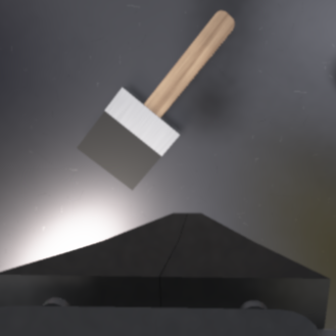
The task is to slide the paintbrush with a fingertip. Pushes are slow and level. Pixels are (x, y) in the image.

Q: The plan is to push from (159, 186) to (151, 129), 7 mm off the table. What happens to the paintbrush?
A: It slides, and turns clockwise by about 15° (seen from above).
